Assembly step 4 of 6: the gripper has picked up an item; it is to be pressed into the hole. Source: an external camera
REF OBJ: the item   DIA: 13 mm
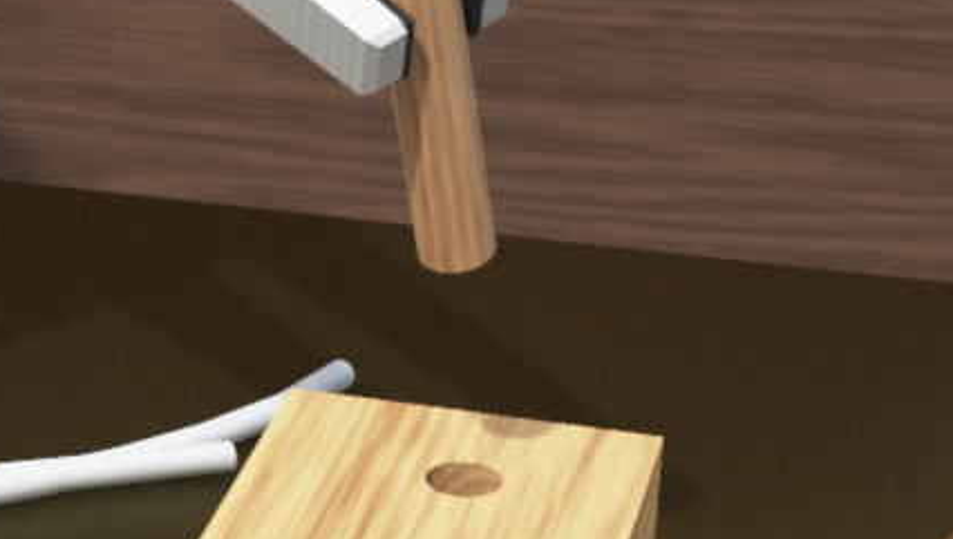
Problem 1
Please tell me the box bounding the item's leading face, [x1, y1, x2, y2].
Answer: [418, 226, 496, 272]
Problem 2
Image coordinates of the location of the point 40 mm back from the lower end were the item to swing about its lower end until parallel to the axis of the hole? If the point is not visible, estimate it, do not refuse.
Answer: (469, 18)
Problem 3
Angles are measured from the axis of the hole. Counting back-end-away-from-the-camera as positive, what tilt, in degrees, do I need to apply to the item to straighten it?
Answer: 13 degrees
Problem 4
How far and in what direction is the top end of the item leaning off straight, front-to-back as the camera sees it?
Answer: 13° toward the camera
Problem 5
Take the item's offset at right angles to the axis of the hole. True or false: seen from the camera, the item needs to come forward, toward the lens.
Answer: False
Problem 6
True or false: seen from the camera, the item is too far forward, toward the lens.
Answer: True
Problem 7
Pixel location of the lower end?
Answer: (457, 249)
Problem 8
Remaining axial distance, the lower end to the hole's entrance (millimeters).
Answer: 44 mm
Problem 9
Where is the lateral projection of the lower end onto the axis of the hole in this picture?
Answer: (476, 244)
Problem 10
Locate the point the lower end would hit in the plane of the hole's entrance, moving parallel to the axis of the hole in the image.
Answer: (444, 485)
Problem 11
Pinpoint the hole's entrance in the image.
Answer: (463, 479)
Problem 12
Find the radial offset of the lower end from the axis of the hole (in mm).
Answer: 4 mm
